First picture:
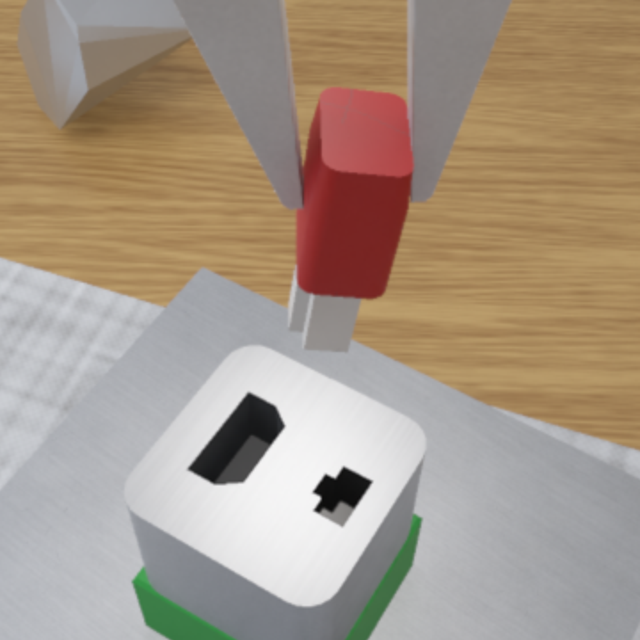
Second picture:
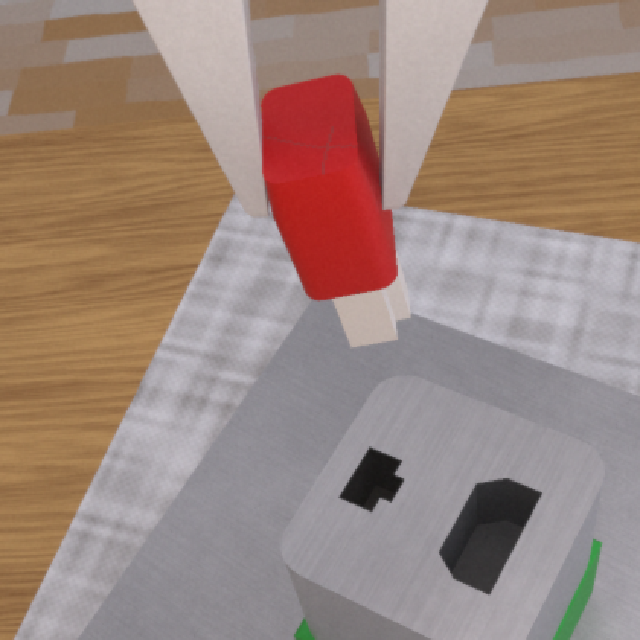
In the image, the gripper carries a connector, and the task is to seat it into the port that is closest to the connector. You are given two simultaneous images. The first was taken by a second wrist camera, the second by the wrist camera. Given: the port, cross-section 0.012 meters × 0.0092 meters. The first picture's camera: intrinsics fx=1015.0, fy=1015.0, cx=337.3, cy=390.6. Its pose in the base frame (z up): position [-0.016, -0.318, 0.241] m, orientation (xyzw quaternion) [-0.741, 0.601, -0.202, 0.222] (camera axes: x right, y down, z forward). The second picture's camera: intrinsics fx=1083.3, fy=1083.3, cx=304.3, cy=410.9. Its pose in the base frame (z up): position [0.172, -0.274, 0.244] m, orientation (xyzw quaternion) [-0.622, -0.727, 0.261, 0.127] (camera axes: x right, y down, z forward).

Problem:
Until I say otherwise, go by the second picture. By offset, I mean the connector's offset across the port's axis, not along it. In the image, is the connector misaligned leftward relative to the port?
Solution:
No
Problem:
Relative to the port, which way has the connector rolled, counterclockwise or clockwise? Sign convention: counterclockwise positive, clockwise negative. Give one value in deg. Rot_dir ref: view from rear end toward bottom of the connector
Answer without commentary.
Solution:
+32
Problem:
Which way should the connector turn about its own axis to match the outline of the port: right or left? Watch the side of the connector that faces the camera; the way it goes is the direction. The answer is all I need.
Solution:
Left
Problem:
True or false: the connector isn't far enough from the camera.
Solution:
True
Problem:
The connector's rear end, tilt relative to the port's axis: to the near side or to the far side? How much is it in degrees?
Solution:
Near side, 1 degree
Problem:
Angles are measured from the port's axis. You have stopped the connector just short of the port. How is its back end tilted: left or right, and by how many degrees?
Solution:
Left, 7°
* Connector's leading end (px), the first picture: (324, 322)
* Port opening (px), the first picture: (343, 495)
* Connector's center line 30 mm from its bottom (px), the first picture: (357, 171)
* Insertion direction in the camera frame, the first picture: [-0.03, 0.57, 0.82]
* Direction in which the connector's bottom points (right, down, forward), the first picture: [-0.15, 0.59, 0.80]
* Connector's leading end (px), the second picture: (372, 311)
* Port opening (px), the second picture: (370, 479)
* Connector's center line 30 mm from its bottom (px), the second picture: (321, 167)
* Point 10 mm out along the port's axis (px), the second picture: (365, 451)
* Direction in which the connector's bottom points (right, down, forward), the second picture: [0.25, 0.50, 0.83]
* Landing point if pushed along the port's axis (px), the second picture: (396, 483)
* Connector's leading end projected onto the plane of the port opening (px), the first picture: (318, 489)
